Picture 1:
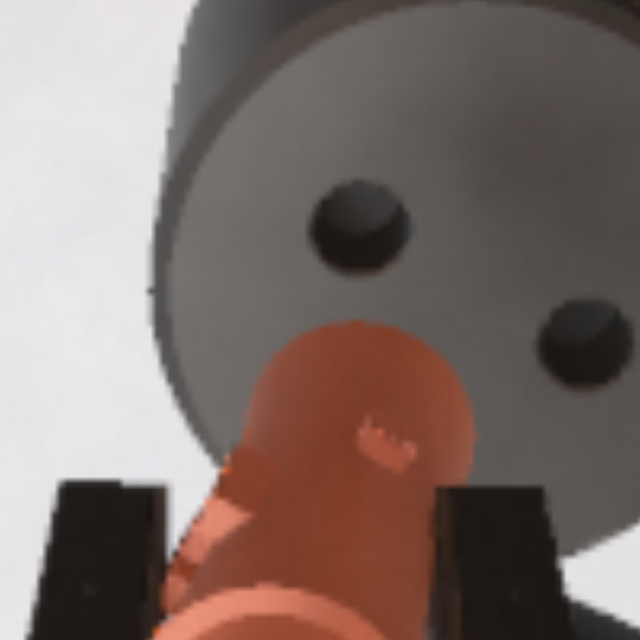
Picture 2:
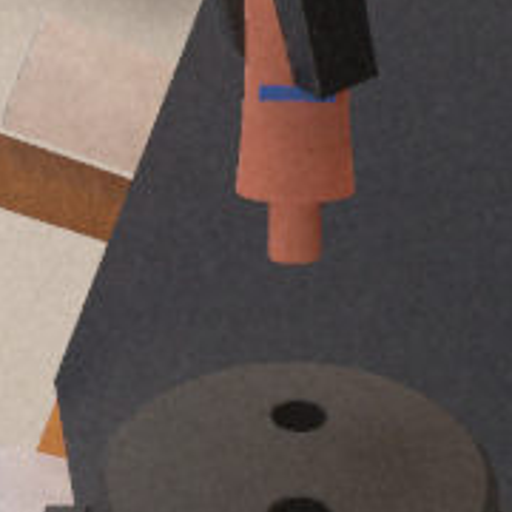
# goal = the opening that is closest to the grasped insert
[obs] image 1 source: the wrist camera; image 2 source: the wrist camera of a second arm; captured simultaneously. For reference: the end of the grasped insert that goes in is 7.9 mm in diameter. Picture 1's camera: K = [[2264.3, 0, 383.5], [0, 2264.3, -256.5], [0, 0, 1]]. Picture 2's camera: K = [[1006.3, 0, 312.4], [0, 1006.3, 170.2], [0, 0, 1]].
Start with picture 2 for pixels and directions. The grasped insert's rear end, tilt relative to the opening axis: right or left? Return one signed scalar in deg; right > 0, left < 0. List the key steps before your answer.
Tip at [294, 256]
20 mm back along its center line: [295, 127]
If it were straight, that would be at [298, 132]
The difference has a component of 2.8 px left
At about 6.78 px/mm, that's 2.8 / 6.78 = 0.4 mm
Its rear end leans asin(0.4 / 20) = 1° that way, so its tip points right
Final answer: -1
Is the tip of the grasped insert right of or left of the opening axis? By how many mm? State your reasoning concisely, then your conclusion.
Tip at [294, 256], opening at [299, 414]
Gap along the axis ≈ 28.8 mm
Pushed straight in, it lands at [290, 417]
Its miss has a component of 9.1 px left
Scale that way ≈ 6.13 px/mm
Offset = 9.1 / 6.13 = 1.5 mm
Final answer: 1.5 mm left
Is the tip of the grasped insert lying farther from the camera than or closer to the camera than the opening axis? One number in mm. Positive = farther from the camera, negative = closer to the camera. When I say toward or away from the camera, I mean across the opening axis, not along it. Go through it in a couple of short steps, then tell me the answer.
Picture 2: tip at [294, 256], opening at [299, 414]
Picture 1: tip at [374, 382], opening at [360, 229]
Let g be the gap along the axis, d the offset away from picture 2's camera, and s the offset to the right in picture 2
s ≈ -1.5 mm
In picture 2 it looks 23.4 mm out along the axis: 0.83 g + 0.56 d = 23.4
In picture 1 it looks 0.0 mm across the axis (right is positive): -0.81 d + 0.58 s = 0.0
Solving: g = 28.9 mm, d = -1.1 mm
Final answer: -1.1
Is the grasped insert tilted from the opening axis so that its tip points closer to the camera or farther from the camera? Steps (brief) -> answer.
If it were straight, the grasped insert would be seen about 65° from end-on
It's seen about 74° from end-on
Its rear end leans 74 - 65 = 9° farther from the camera, so its tip points closer to the camera
Final answer: Closer
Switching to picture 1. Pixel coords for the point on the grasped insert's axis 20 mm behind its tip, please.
[345, 485]
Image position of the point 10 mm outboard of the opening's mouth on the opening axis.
[364, 271]
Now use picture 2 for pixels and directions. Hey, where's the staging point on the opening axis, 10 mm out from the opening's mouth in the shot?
[301, 361]
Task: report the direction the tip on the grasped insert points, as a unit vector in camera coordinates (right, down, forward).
[-0.01, 0.98, 0.19]
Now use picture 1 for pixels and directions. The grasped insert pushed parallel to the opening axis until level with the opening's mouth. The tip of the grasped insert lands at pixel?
[361, 248]
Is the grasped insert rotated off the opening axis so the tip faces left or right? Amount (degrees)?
8° right
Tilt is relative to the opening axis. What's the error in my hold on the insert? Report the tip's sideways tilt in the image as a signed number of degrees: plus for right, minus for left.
8°
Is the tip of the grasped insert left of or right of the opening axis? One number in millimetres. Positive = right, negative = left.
0.0
